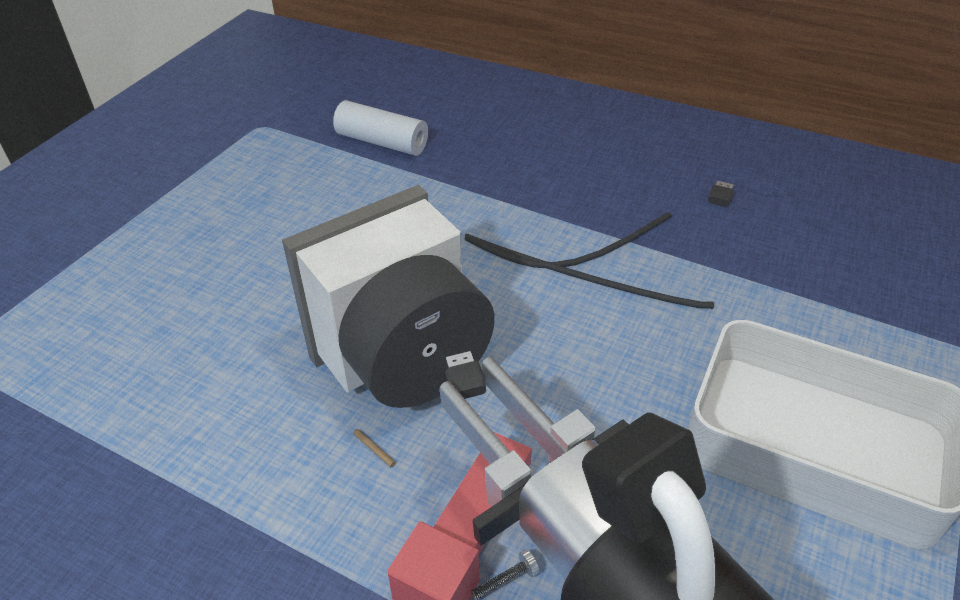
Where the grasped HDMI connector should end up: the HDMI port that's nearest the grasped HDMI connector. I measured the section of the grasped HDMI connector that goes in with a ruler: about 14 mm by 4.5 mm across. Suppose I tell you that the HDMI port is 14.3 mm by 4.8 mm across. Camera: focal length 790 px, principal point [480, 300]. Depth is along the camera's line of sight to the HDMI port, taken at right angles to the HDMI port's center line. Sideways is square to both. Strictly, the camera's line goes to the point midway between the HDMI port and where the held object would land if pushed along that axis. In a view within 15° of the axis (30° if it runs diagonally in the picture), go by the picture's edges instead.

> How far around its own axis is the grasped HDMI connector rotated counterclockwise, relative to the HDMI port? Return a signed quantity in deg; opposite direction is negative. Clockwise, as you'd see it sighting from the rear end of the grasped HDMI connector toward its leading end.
+4

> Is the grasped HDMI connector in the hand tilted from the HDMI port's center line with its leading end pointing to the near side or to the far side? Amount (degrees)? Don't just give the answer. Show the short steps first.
Leading end at [458, 356]
20 mm back along its center line: [467, 383]
If it were straight, that would be at [479, 379]
The difference has a component of 3.0 px to the near side
At about 0.99 px/mm, that's 3.0 / 0.99 = 3.0 mm
Its rear end leans asin(3.0 / 20) = 9° that way, so its leading end points to the far side
Answer: 9 degrees to the far side

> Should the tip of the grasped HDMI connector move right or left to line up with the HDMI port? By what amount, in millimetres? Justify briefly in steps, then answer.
Leading end at [458, 356], HDMI port at [427, 321]
Gap along the axis ≈ 32.0 mm
Pushed straight in, it lands at [427, 322]
Its miss has a component of 0.8 px left
Scale that way ≈ 1.74 px/mm
Offset = 0.8 / 1.74 = 0.5 mm
Answer: 0.5 mm right

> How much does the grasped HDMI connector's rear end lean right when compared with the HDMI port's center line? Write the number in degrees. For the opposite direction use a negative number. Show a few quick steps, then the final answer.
Leading end at [458, 356]
20 mm back along its center line: [467, 383]
If it were straight, that would be at [479, 379]
The difference has a component of 11.5 px left
At about 1.87 px/mm, that's 11.5 / 1.87 = 6.1 mm
Its rear end leans asin(6.1 / 20) = 18° that way, so its leading end points right
Answer: -18
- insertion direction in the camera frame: [-0.57, -0.57, 0.59]
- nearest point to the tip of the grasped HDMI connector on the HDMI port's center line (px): [458, 355]
